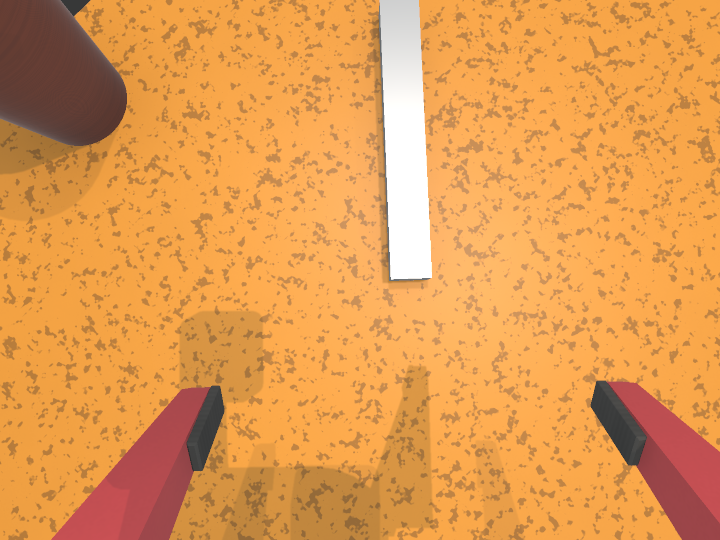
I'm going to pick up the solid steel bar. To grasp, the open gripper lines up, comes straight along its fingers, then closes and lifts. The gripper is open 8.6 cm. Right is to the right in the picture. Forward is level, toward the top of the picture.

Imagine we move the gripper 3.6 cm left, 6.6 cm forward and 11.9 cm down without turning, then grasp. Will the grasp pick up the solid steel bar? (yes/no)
no

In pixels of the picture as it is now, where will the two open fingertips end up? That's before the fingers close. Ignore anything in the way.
[224, 217] and [398, 214]

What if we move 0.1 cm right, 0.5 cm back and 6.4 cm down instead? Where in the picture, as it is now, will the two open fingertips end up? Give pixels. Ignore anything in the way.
[277, 380] and [512, 376]

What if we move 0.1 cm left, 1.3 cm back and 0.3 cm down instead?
[222, 451] and [585, 447]

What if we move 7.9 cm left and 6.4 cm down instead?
[59, 365] and [292, 361]

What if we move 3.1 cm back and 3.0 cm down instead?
[250, 486] and [547, 482]
